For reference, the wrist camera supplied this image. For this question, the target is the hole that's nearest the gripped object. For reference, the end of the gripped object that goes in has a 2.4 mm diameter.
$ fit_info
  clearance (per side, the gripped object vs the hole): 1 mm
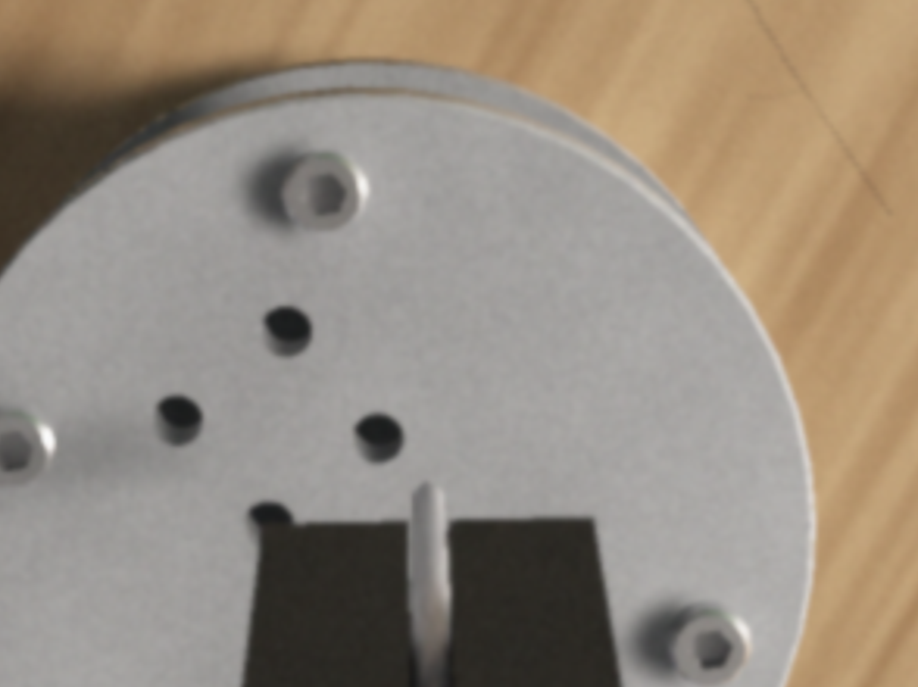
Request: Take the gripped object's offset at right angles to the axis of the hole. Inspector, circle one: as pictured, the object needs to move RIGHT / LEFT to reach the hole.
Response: Left

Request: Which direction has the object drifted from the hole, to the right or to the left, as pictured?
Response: It has drifted to the right.

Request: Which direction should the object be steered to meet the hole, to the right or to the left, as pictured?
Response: It should be steered to the left.
